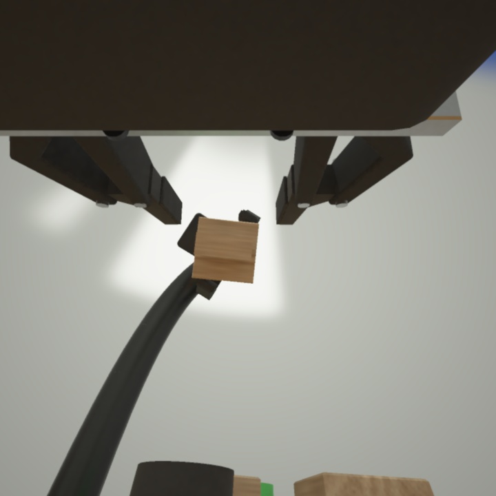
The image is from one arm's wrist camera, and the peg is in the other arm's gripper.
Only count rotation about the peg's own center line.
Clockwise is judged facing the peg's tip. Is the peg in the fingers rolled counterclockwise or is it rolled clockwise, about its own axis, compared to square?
counterclockwise
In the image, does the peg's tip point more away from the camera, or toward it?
toward
